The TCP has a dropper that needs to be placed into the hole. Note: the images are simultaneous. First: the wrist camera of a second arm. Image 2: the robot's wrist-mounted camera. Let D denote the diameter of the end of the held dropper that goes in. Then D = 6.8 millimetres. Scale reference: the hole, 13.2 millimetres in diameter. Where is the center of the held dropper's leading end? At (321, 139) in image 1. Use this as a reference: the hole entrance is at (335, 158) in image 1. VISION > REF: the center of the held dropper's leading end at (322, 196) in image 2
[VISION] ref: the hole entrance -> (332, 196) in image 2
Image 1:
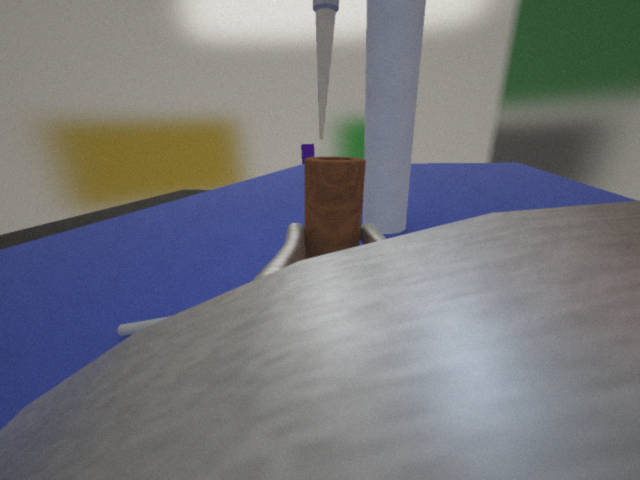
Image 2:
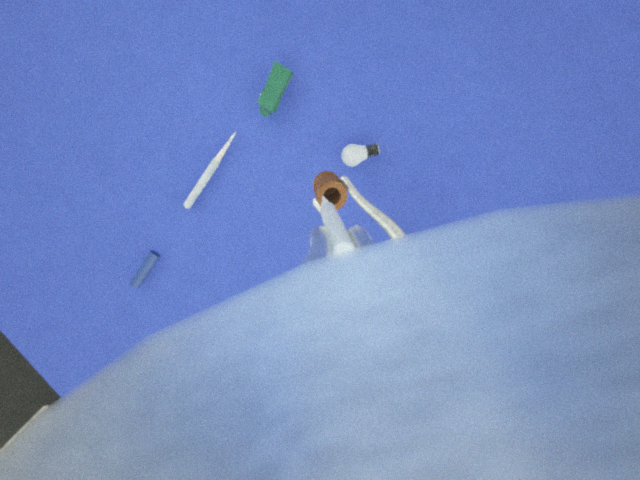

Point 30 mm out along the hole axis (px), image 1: (338, 64)
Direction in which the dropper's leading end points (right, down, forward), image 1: [-0.03, 0.93, 0.37]
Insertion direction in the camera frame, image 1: [-0.01, 0.93, 0.37]
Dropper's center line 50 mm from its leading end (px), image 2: (329, 213)
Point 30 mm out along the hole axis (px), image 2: (336, 205)
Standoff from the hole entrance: 7 mm
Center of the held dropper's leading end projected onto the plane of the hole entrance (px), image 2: (322, 195)
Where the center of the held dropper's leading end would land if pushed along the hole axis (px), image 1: (320, 157)

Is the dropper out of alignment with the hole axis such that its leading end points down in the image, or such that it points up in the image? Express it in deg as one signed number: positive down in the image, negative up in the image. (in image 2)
+1

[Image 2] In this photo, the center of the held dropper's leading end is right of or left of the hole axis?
Left

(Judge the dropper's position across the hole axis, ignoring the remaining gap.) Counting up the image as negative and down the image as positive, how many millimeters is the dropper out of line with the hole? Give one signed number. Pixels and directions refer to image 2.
-1 mm

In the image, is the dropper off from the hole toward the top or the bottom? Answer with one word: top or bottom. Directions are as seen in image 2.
top

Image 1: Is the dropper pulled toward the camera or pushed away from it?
pushed

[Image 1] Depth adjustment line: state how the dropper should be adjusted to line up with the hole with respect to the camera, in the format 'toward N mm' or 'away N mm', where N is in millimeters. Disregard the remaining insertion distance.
toward 5 mm
